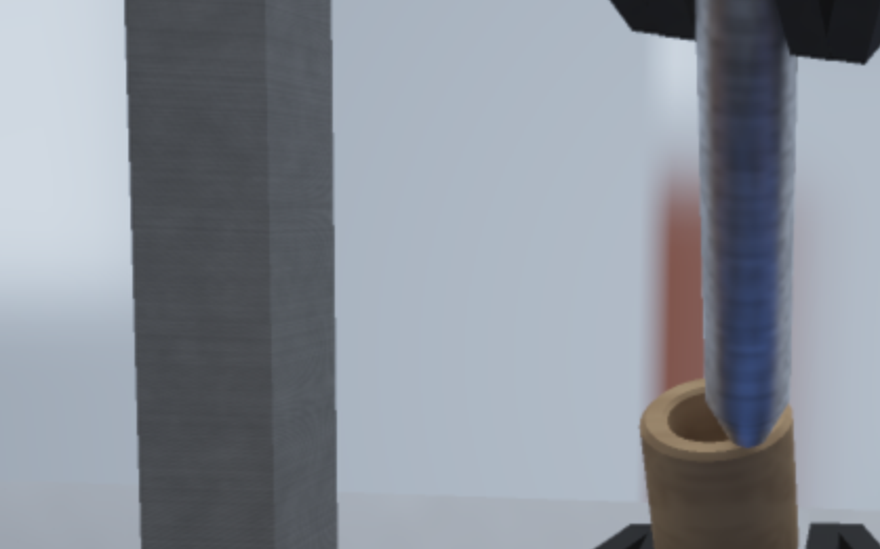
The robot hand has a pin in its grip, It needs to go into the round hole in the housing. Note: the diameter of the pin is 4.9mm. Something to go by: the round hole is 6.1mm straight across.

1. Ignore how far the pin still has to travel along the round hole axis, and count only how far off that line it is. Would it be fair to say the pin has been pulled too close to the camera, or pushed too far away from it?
pulled
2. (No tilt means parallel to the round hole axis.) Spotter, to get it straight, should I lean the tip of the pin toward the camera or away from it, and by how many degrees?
Toward the camera, 4.0°
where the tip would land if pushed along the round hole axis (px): [748, 447]
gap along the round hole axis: 0.0008 m
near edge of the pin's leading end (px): [749, 447]
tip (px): [748, 435]
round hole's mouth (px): [716, 412]
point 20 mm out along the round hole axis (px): [689, 102]
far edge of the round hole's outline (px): [714, 387]
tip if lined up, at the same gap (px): [715, 401]
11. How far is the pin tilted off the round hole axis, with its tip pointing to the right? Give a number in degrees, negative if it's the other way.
-3.0
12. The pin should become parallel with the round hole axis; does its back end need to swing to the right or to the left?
left
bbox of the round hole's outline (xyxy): [666, 387, 765, 439]
